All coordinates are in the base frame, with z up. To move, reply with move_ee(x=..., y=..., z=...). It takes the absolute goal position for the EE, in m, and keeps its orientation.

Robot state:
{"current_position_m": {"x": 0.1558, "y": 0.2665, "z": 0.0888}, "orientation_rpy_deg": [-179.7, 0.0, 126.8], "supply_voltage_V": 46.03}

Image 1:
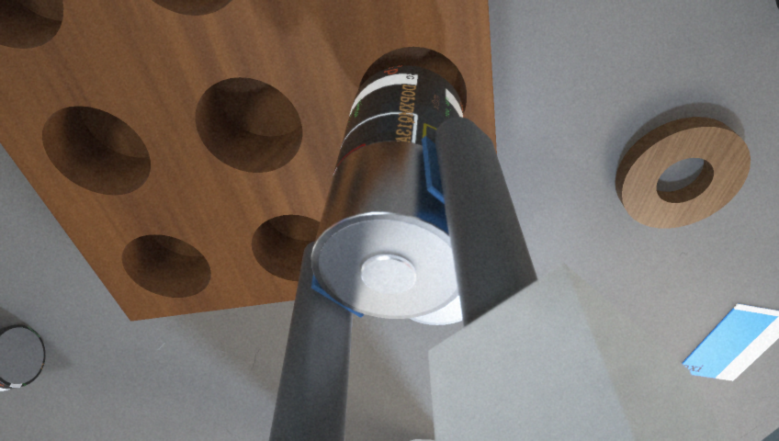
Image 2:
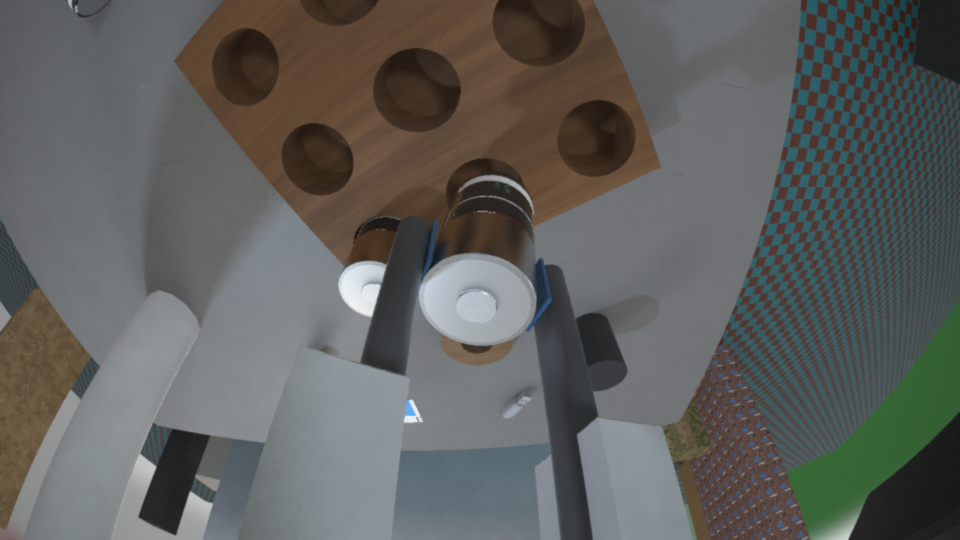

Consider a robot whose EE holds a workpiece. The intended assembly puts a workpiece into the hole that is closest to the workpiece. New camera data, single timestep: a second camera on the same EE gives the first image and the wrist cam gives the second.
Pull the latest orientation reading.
[-179.7, 0.0, 126.8]
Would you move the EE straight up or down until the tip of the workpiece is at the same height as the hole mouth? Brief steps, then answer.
Now at {"x": 0.1558, "y": 0.2665, "z": 0.0888}
Move by {"x": 0.0000, "y": 0.0000, "z": -0.0187}
x: 0.1558 + 0.0000 = 0.1558
y: 0.2665 + 0.0000 = 0.2665
z: 0.0888 - 0.0187 = 0.0701
Answer: move_ee(x=0.1558, y=0.2665, z=0.0701)
